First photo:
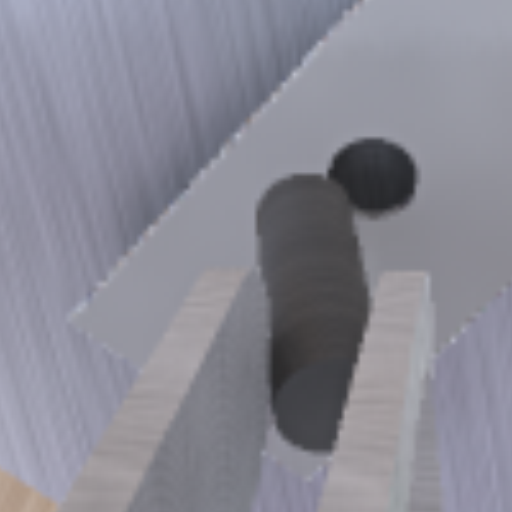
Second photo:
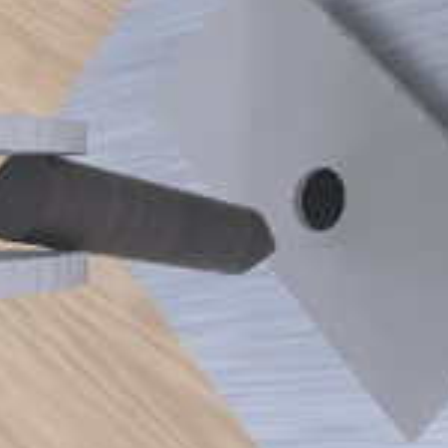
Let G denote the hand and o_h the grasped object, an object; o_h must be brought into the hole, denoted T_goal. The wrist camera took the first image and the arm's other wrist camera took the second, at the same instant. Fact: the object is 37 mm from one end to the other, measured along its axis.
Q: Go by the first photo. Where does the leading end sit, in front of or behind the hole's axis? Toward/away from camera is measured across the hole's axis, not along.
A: In front
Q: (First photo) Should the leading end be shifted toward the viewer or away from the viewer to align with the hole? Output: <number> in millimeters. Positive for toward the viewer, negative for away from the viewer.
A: -2
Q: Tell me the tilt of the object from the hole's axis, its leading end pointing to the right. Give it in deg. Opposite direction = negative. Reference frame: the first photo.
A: -9.7
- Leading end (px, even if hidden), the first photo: (299, 185)
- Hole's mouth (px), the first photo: (372, 179)
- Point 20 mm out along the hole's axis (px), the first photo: (365, 268)
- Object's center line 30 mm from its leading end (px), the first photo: (324, 355)
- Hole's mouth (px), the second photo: (319, 199)
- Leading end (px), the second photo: (269, 247)
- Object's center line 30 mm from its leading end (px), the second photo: (80, 208)
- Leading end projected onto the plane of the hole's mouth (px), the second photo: (303, 246)
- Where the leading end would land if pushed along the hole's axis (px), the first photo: (305, 158)
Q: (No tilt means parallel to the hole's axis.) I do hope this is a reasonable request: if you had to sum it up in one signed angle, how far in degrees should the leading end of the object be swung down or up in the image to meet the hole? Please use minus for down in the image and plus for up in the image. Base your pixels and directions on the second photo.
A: +9.3°
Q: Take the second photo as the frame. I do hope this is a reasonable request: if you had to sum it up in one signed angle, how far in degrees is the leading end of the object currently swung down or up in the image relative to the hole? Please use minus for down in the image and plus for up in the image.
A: -9.3°
